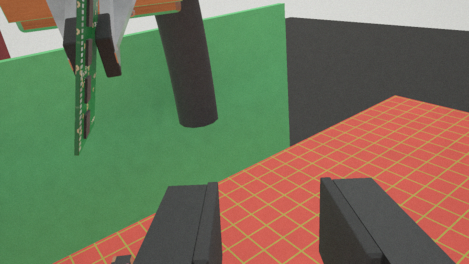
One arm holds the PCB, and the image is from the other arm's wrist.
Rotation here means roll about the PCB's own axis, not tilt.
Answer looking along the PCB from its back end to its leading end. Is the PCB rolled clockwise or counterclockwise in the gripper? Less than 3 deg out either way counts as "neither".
Counterclockwise
